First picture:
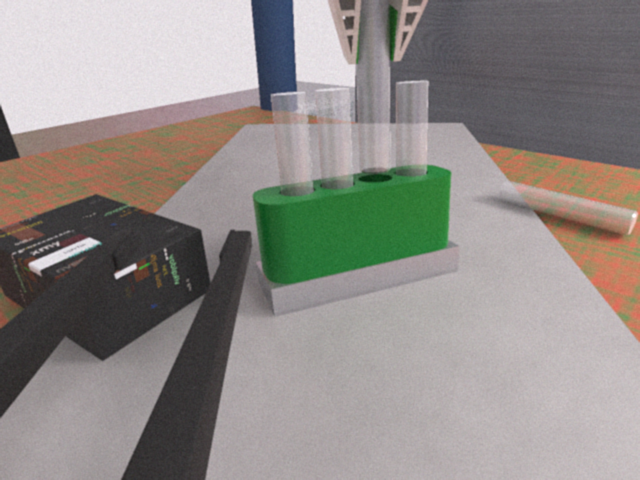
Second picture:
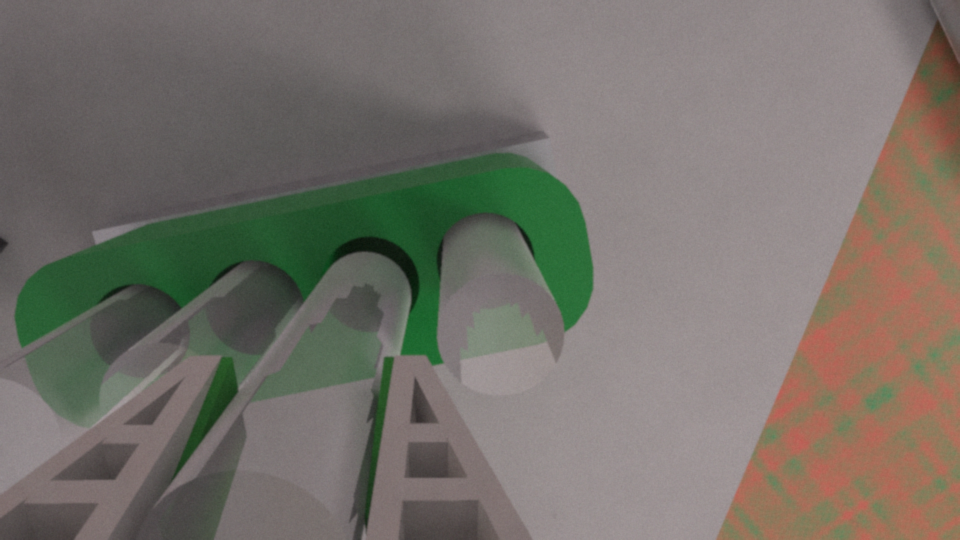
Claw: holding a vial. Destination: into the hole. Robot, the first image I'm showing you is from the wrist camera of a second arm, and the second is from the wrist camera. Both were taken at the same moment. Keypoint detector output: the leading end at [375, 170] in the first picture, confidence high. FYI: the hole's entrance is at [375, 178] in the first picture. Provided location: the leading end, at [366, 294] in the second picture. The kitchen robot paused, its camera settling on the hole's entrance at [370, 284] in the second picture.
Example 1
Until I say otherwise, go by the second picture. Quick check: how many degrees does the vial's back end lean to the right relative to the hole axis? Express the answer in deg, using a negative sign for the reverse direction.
0.0

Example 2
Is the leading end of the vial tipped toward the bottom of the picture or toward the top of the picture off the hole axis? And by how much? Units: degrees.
0.1 degrees down

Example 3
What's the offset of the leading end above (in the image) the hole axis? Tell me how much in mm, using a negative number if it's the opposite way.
-1

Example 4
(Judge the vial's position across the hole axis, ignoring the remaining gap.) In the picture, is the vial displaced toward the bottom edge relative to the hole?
Yes

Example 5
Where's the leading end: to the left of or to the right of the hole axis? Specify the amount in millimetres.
0 mm
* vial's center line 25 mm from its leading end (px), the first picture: [373, 115]
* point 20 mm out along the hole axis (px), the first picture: [374, 135]
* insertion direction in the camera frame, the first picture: [0.07, 0.92, 0.37]
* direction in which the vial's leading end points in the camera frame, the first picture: [0.07, 0.92, 0.37]
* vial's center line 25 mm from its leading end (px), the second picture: [345, 342]
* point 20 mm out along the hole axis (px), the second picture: [355, 318]
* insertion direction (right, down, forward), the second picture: [-0.03, -0.21, 0.98]
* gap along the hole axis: 4 mm
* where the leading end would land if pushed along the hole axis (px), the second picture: [368, 289]
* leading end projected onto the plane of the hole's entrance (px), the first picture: [375, 178]
